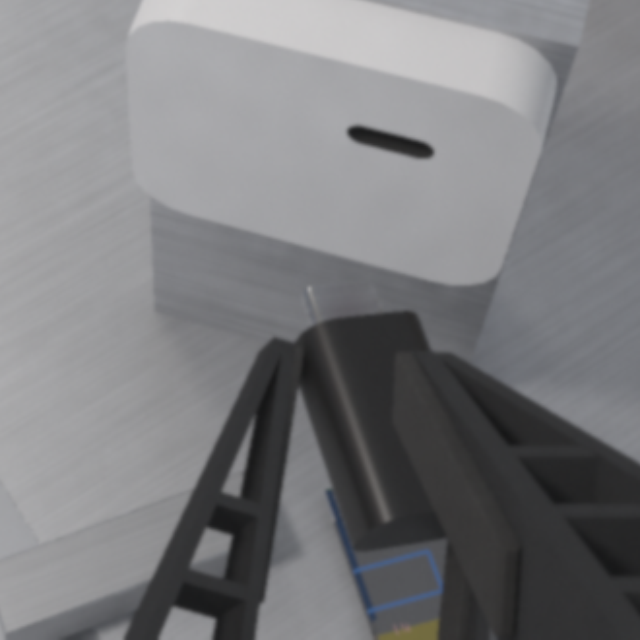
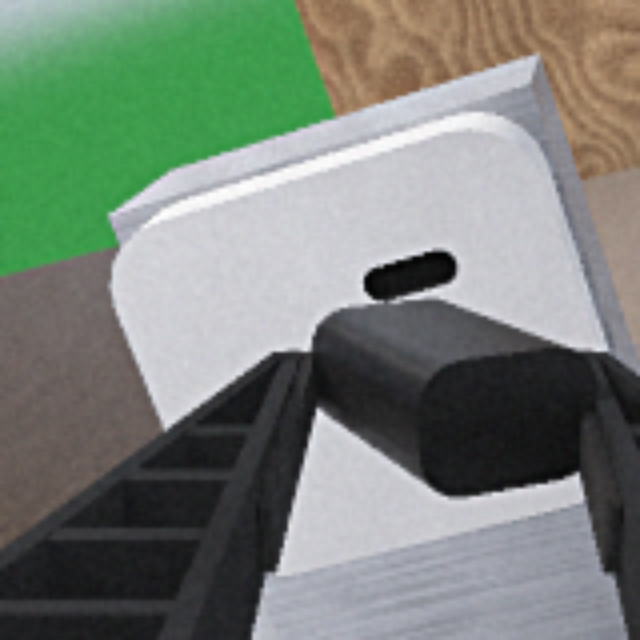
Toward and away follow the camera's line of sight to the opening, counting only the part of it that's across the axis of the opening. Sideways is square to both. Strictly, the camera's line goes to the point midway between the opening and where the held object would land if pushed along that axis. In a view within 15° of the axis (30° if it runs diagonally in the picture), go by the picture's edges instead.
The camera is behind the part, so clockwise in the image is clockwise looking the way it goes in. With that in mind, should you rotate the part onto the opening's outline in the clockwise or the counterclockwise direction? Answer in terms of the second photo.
Rotate it in the counterclockwise direction.
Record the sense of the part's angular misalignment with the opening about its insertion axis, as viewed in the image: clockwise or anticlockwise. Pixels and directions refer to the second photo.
clockwise
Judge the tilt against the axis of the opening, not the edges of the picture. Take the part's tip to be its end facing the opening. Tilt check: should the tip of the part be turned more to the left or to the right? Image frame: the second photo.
right
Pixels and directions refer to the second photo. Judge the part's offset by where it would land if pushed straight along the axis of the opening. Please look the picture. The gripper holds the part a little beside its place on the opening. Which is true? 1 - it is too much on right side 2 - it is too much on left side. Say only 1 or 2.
2
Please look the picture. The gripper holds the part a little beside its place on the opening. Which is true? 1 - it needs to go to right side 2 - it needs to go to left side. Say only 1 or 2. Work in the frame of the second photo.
1
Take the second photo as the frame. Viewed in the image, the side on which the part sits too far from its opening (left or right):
Left
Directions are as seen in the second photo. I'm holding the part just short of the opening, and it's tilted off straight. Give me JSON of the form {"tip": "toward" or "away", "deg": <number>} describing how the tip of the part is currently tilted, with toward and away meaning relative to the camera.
{"tip": "away", "deg": 23}
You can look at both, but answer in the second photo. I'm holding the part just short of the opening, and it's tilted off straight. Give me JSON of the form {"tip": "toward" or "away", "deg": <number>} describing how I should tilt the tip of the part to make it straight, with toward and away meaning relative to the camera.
{"tip": "toward", "deg": 23}
